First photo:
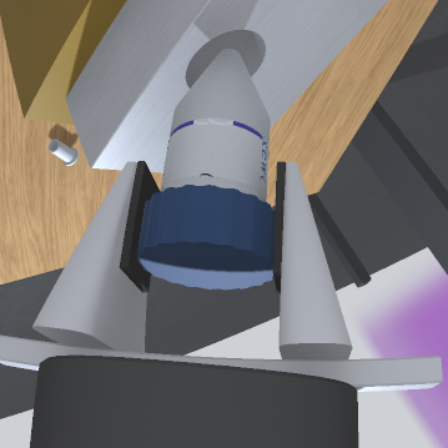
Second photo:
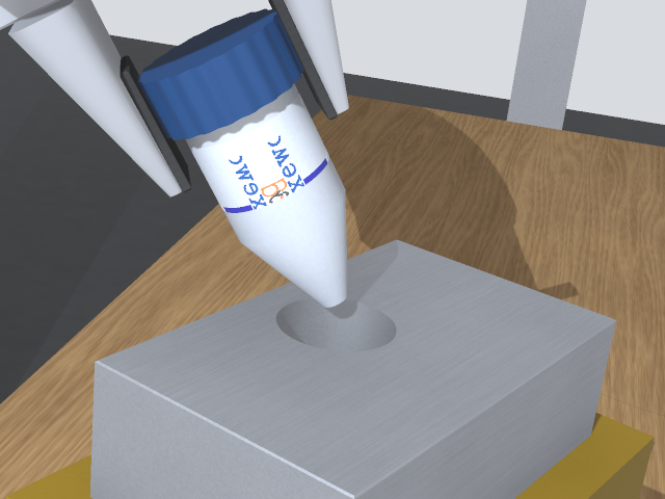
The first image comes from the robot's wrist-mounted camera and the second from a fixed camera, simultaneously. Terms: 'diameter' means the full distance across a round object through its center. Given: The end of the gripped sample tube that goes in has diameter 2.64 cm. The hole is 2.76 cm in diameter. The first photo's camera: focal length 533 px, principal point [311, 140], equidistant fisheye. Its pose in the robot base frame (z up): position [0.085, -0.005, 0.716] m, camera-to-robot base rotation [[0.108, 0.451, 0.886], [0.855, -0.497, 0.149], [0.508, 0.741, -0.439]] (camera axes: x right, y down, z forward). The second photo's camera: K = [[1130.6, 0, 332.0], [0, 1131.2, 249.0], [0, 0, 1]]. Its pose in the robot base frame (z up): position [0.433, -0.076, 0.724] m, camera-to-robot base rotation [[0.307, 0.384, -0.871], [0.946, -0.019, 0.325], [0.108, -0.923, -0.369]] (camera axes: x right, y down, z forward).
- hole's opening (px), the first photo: [226, 64]
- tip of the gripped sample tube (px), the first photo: [229, 56]
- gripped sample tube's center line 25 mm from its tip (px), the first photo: [221, 124]
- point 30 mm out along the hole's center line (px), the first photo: [272, 135]
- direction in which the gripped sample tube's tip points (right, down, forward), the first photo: [0.00, -0.83, 0.55]
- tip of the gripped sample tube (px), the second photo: [335, 299]
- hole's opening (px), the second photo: [336, 323]
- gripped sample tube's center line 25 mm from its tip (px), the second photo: [289, 208]
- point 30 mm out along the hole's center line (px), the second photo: [351, 199]
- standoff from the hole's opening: 0.30 cm
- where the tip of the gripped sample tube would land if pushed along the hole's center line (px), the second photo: [333, 310]
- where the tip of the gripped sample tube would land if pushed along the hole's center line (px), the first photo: [225, 49]

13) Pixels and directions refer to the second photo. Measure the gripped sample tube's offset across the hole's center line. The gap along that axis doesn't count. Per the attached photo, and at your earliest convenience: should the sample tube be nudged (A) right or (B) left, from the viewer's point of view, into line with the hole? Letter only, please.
A

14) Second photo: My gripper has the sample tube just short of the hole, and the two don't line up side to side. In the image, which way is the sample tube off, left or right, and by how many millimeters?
Left, 1.0 mm

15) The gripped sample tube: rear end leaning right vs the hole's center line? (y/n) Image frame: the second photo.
no

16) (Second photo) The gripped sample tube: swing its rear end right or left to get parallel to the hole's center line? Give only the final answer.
right

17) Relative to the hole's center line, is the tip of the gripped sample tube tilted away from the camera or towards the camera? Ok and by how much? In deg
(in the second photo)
5° away

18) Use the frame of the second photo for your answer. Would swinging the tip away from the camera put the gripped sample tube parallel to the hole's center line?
no

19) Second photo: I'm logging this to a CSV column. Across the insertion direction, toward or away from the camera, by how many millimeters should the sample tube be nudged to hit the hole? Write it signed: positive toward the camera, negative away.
6.6

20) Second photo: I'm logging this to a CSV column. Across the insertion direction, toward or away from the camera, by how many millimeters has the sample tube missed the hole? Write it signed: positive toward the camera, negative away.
-6.6

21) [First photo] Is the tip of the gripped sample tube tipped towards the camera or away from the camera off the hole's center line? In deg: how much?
11° away

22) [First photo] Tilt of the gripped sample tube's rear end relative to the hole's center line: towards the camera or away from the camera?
towards
